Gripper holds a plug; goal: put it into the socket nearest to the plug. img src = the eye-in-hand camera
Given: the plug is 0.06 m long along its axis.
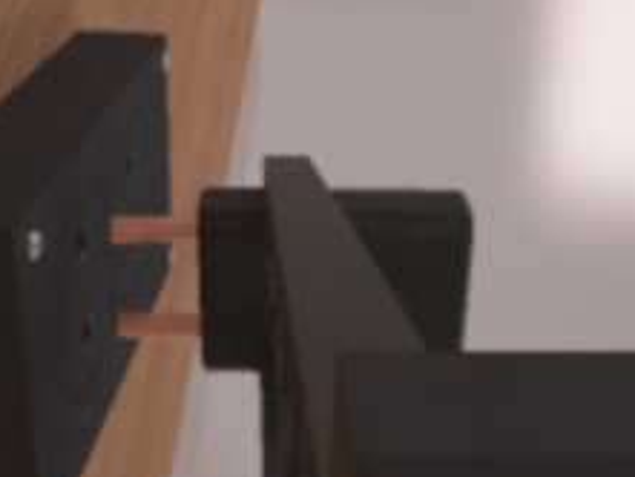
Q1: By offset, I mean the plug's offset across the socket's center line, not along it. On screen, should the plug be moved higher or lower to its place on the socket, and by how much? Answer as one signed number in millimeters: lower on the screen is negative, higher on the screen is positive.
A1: -2.6 mm
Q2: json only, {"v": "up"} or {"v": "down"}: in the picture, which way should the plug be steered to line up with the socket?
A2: {"v": "down"}
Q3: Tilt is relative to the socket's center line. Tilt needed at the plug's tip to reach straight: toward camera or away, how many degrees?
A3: Away, 4°
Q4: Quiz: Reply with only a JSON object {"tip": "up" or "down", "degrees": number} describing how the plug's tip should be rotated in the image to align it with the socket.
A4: {"tip": "up", "degrees": 4}
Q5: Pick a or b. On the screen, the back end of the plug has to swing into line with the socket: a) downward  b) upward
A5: a
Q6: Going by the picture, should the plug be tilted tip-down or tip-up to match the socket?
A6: tip-up
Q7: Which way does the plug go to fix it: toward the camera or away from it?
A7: Away from the camera, 9.1 mm.
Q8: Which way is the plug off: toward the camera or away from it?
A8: Toward the camera, 9.1 mm.
